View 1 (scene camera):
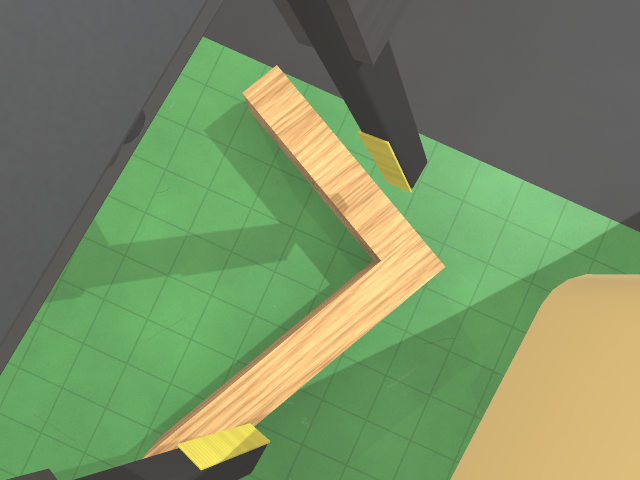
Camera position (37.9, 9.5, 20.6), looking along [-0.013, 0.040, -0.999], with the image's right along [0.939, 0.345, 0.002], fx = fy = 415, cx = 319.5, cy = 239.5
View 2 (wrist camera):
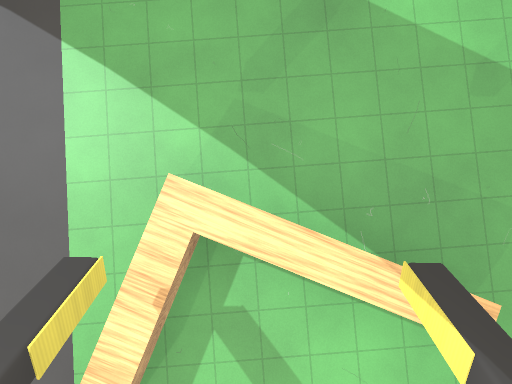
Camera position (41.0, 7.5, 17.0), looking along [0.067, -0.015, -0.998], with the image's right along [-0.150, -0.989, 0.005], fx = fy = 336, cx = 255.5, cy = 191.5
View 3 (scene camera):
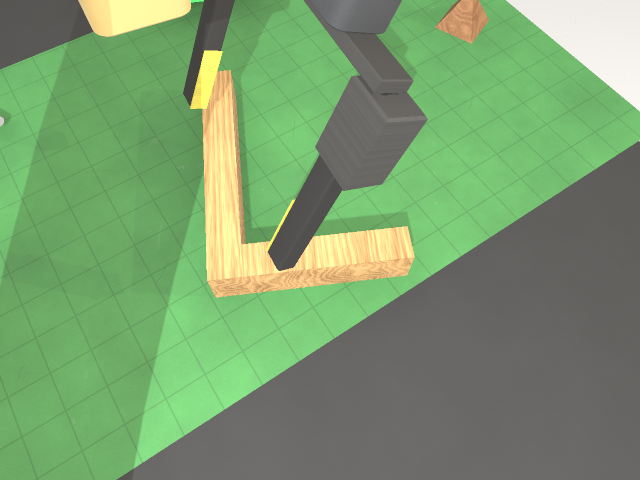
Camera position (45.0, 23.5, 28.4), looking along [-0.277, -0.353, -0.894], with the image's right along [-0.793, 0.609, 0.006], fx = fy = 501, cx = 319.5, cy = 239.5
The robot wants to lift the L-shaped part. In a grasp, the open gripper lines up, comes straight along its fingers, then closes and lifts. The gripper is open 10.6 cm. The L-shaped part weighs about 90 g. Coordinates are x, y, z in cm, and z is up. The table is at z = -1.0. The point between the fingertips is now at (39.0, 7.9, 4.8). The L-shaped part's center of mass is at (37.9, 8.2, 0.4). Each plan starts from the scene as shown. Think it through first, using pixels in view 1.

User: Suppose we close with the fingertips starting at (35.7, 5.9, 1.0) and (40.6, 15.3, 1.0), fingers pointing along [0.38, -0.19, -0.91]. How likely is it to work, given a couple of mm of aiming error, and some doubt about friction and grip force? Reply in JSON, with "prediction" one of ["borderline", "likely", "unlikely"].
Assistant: Open fingertips: (248, 314) and (412, 162)
Their height above the table: 2.0 cm
Way in: clear.
The fingers overlap it by 1.1 cm from their tips.
Width at the pads: 2.0 cm
Once gripped, the pads press on it head-on.
Weight: about 90 g
Center of mass: (308, 283)
The pads can hold that.
Answer: {"prediction": "likely"}

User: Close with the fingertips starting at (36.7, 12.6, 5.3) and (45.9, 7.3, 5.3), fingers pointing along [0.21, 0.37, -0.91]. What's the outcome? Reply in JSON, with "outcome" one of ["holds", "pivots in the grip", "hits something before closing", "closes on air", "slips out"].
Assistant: Open fingertips: (317, 169) and (502, 390)
Their height above the table: 6.3 cm
Way in: clear.
Between the pads: nothing. They close 3.6 cm short of it.
Answer: {"outcome": "closes on air"}

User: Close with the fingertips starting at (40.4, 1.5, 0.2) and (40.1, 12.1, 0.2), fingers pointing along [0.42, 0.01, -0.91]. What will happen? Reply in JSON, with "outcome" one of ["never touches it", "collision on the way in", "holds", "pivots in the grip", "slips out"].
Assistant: Open fingertips: (310, 430) and (378, 222)
Their height above the table: 1.2 cm
Way in: a finger hits the L-shaped part at (356, 210).
Answer: {"outcome": "collision on the way in"}
